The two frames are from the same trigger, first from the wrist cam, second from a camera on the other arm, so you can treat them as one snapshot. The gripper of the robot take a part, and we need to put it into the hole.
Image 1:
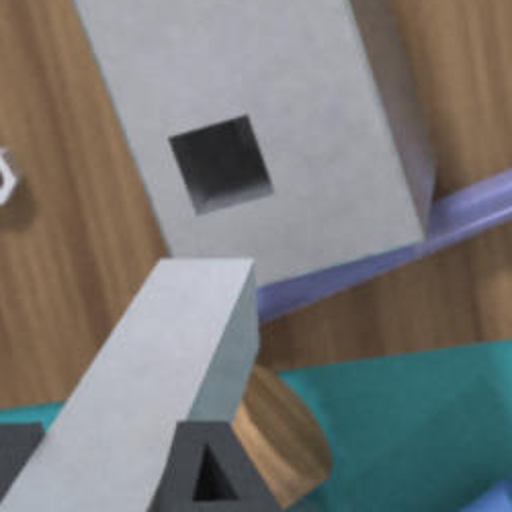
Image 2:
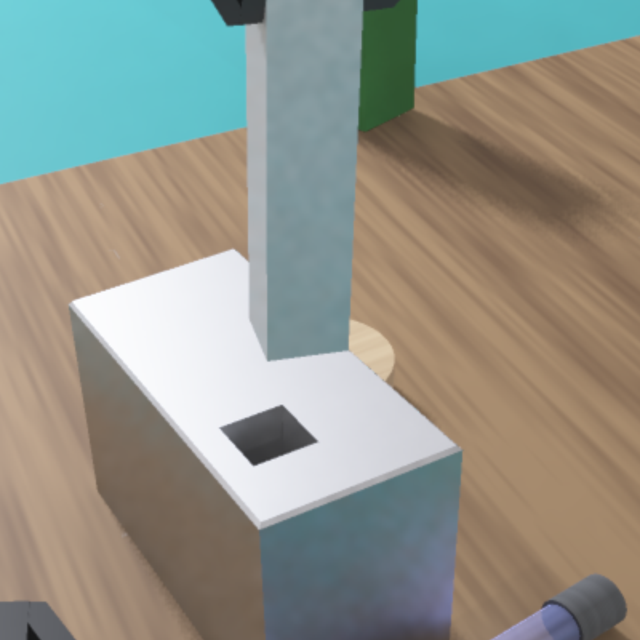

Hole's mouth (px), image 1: [221, 165]
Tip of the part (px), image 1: [210, 303]
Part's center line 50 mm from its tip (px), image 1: [127, 474]
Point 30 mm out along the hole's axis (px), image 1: [177, 224]
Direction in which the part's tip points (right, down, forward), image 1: [-0.02, -0.32, 0.95]
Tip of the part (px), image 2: [297, 334]
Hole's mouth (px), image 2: [268, 434]
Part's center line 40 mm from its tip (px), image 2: [301, 81]
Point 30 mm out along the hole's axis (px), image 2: [260, 285]
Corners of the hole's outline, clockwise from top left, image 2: [218, 427], [282, 404], [319, 441], [253, 466]
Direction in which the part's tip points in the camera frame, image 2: [0.07, 0.79, 0.61]
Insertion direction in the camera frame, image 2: [0.10, 0.78, 0.62]
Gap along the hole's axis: 28 mm
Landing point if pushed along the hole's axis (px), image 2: [301, 473]
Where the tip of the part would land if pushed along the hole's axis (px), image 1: [246, 240]
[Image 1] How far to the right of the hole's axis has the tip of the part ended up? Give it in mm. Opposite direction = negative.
+3
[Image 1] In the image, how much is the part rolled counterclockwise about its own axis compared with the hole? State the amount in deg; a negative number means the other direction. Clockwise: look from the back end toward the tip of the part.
-16
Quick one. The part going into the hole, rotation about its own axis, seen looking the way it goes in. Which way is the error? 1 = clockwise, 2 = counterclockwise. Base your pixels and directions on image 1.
1
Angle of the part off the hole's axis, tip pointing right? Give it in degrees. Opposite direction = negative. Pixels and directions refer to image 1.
-2
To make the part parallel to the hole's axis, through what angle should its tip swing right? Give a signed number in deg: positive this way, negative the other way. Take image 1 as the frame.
+2
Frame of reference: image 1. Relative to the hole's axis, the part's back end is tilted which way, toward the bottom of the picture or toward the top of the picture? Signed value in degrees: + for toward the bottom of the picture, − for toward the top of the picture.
-1
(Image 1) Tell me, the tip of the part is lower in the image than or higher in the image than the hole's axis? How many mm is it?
Lower, 12 mm
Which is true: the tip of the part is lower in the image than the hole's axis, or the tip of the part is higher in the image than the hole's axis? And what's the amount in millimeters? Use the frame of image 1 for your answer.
Lower, 12 mm
